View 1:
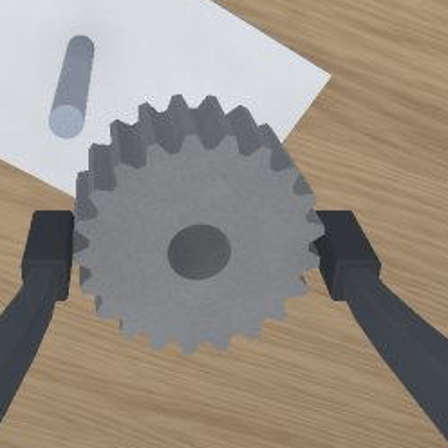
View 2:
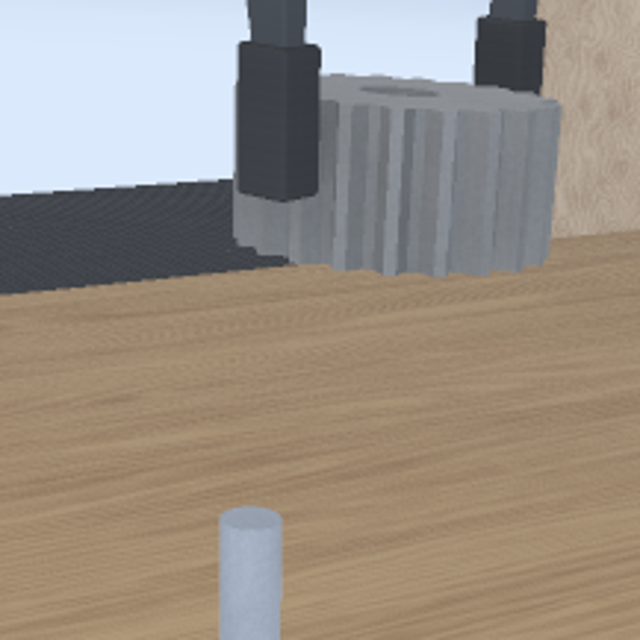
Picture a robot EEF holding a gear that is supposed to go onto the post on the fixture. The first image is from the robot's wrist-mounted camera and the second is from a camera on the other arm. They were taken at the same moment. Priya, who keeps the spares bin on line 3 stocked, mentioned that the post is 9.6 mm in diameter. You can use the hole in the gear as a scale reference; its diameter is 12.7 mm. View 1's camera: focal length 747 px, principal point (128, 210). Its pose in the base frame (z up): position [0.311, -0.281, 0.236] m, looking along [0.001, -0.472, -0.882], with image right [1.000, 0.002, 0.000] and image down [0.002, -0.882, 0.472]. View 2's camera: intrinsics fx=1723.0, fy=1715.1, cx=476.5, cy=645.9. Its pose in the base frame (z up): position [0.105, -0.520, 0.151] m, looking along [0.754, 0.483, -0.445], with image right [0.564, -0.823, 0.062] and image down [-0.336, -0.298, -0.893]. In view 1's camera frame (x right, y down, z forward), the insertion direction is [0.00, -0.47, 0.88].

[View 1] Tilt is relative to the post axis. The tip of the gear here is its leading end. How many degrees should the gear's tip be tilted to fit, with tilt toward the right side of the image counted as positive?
3°
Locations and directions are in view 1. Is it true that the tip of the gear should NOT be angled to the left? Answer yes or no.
yes
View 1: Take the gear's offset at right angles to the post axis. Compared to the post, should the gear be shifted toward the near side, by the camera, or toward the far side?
Toward the near side, 3 mm.
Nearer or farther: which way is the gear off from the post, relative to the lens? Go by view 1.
Farther
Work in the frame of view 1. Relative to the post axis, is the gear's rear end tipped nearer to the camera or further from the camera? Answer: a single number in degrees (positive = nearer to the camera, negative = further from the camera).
1
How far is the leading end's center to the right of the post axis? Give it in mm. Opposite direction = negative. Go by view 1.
29
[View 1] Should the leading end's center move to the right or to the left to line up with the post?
left
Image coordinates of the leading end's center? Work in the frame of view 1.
(184, 200)
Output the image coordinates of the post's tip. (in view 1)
(66, 122)
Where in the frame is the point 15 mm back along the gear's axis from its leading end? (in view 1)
(193, 232)
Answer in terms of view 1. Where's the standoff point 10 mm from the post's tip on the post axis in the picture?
(63, 136)
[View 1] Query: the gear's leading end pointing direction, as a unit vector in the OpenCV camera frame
[-0.05, -0.45, 0.89]
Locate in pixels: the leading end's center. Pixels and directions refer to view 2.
(391, 244)
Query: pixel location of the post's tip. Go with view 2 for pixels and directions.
(250, 518)
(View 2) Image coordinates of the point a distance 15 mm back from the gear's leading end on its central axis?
(397, 147)
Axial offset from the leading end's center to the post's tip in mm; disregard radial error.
39 mm
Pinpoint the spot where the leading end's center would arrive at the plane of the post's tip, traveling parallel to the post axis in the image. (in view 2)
(382, 474)
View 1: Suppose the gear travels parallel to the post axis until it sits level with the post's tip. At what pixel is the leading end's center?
(175, 134)
